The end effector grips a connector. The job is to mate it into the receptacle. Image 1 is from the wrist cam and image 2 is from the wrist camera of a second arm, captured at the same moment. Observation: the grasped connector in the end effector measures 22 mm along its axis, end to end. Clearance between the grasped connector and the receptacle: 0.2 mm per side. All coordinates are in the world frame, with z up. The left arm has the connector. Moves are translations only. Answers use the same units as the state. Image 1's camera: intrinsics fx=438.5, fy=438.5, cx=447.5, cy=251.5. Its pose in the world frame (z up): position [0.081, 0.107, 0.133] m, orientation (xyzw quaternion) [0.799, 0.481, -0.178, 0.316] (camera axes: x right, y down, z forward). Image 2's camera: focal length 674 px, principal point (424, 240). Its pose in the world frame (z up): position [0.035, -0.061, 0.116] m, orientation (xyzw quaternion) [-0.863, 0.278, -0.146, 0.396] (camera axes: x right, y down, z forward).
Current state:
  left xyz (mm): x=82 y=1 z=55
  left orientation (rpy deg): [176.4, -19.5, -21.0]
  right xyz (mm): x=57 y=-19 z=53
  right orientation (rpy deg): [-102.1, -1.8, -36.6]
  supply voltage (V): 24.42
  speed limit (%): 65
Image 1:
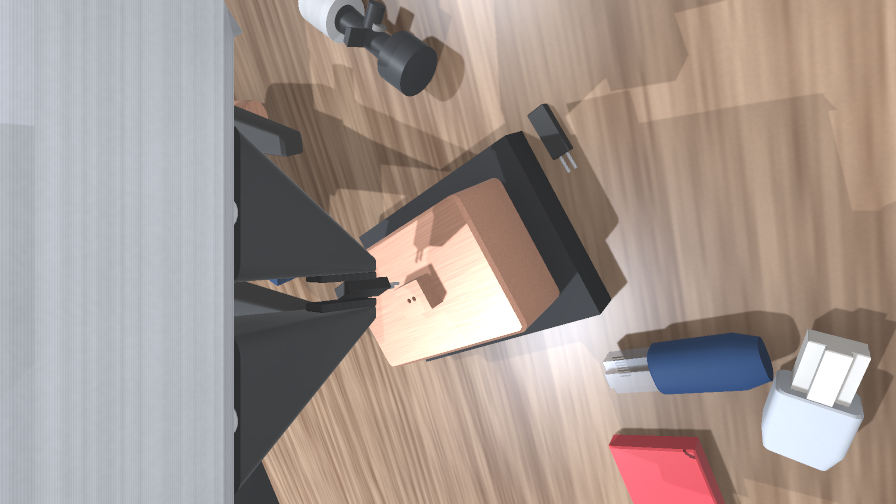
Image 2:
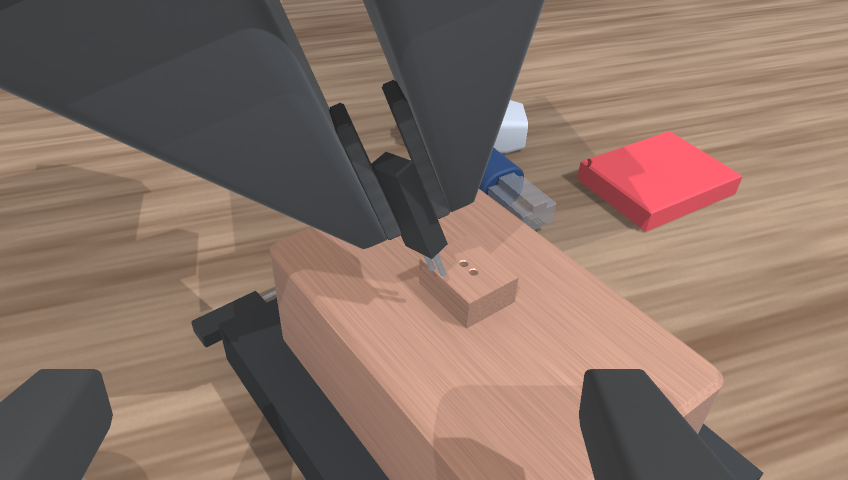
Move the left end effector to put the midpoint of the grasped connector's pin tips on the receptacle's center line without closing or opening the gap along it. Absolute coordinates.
x=89 y=1 z=55
